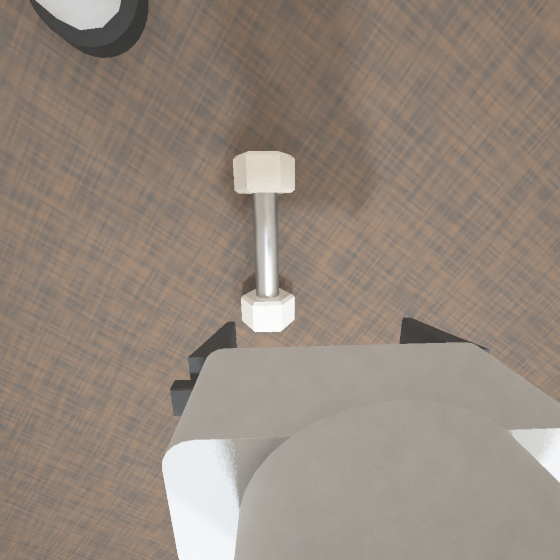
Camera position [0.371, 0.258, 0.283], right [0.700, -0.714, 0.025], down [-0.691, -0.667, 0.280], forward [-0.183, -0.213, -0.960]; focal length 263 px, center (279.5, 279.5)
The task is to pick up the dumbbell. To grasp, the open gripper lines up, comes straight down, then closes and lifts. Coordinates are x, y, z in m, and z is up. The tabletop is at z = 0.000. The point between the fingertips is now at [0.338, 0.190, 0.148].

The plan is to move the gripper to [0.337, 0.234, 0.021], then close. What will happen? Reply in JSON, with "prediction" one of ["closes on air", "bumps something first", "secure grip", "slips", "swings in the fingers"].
{"prediction": "secure grip"}
